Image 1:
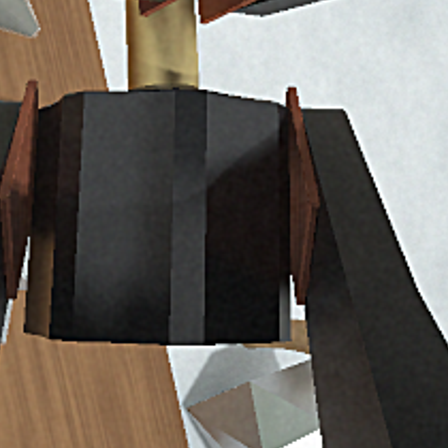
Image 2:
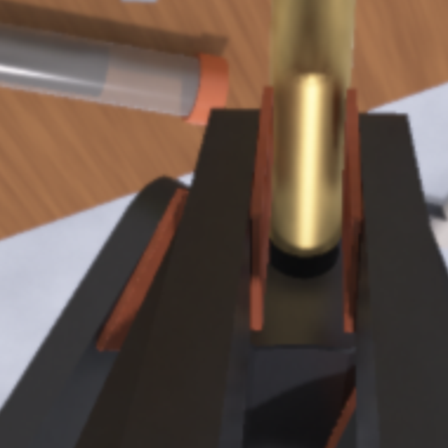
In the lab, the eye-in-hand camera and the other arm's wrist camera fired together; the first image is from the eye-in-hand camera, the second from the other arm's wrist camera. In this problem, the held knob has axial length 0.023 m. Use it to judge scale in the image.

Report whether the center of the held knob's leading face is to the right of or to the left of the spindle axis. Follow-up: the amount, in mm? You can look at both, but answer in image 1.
right, 0.1 mm
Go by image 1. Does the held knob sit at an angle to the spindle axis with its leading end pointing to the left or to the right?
right
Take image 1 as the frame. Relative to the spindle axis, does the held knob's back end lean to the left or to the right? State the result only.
left
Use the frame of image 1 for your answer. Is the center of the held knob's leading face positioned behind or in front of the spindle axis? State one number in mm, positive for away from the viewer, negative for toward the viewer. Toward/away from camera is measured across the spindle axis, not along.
-0.7
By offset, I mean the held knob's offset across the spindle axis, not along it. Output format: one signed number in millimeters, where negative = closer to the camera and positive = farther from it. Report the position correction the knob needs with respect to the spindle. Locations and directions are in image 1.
0.7
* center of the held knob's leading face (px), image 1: (165, 111)
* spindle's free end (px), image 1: (164, 91)
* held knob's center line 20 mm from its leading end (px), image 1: (160, 306)
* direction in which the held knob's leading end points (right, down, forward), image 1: [0.02, -0.96, 0.28]
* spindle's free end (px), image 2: (304, 228)
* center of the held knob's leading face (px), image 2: (301, 249)
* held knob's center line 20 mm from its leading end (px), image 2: (288, 368)
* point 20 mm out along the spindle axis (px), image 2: (300, 357)
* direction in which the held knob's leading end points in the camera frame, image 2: [0.09, -0.84, -0.53]
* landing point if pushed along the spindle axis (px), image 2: (302, 232)
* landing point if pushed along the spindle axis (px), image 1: (164, 90)
